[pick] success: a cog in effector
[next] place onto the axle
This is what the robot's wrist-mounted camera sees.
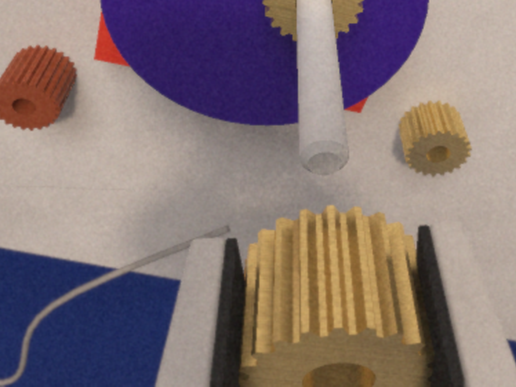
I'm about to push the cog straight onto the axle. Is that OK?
Yes. It's lined up and straight, so guide it straight on.
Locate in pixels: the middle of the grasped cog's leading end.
(331, 260)
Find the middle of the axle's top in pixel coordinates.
(324, 163)
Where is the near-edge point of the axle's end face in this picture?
(323, 152)
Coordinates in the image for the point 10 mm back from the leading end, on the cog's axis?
(336, 341)
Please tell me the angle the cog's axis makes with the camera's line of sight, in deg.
58
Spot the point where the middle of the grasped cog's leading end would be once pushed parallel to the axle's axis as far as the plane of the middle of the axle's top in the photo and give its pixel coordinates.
(325, 163)
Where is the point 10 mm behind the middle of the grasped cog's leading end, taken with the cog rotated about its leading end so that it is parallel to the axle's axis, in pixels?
(337, 341)
